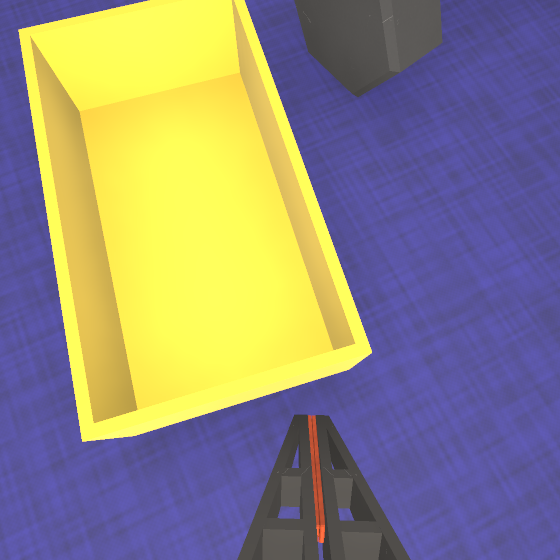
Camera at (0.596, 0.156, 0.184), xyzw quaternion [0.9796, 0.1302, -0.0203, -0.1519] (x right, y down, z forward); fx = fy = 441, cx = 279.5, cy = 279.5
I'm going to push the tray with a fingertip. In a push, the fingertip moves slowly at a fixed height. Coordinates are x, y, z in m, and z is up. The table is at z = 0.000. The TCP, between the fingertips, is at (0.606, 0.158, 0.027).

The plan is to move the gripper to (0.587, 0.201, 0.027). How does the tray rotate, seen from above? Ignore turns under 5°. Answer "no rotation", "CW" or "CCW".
CCW

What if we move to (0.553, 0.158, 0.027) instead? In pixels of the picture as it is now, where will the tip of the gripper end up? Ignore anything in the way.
(161, 379)
